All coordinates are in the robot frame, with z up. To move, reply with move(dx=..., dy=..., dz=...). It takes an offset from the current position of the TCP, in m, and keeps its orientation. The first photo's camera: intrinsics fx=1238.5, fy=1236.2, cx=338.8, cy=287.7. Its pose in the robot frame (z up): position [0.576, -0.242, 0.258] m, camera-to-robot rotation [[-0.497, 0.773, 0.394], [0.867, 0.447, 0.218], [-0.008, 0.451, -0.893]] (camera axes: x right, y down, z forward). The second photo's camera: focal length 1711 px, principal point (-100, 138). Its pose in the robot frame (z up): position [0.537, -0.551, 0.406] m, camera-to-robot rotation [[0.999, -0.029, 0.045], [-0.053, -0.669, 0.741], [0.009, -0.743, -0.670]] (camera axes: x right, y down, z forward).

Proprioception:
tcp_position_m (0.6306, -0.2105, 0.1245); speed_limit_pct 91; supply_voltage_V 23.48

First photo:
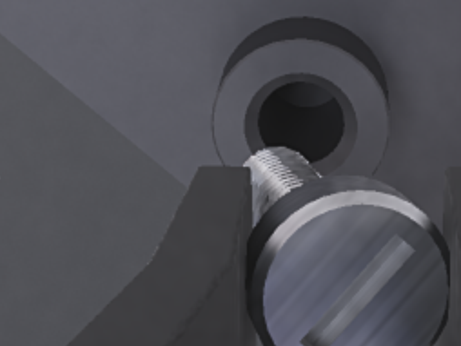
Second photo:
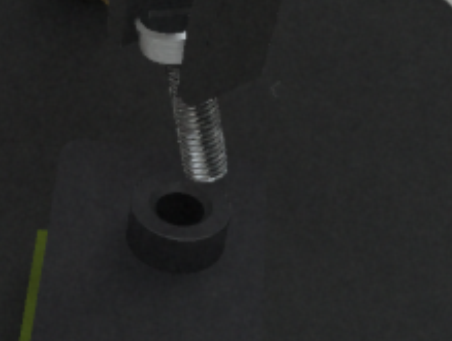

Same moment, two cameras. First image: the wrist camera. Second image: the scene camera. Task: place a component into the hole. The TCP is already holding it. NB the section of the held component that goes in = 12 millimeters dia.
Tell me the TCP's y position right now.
-0.2105

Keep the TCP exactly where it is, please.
move(dx=0.0000, dy=0.0000, dz=0.0000)
